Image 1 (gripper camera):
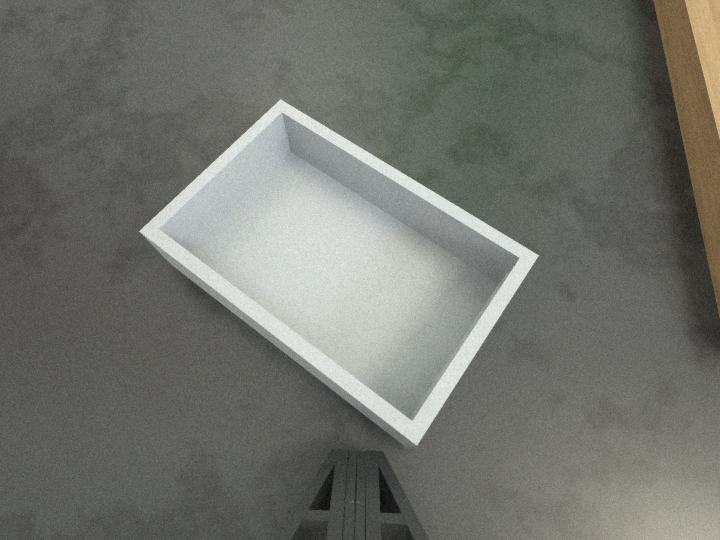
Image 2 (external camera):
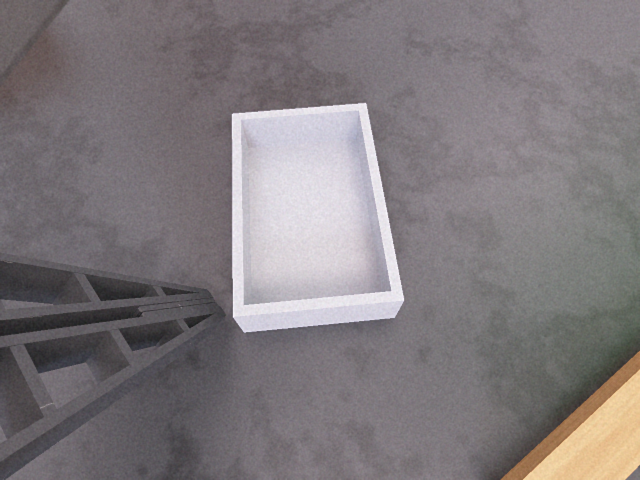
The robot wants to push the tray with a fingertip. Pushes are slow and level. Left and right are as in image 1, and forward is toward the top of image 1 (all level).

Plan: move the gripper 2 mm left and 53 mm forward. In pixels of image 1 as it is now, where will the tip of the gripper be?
(352, 287)

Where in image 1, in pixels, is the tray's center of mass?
(339, 264)

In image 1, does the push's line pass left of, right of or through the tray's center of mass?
Right of it

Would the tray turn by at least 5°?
Yes.
